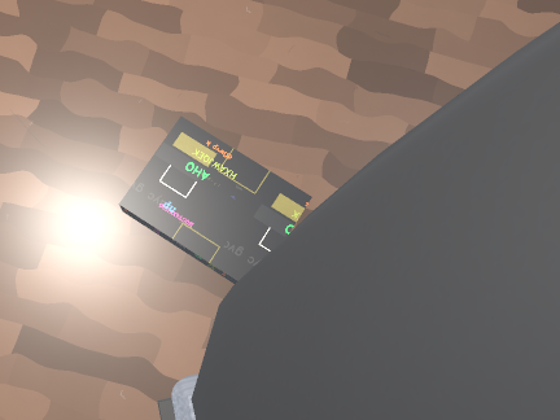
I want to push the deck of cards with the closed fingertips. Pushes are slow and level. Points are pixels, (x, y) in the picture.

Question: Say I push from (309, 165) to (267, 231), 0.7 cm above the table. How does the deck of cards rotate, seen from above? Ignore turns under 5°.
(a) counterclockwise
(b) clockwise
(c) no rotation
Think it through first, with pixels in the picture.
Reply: In the picture, it goes mostly down.
The center of mass is at (215, 204).
The push's line passes right of the center of mass.
Pushing down, right of the center of mass, turns it clockwise.
Answer: b
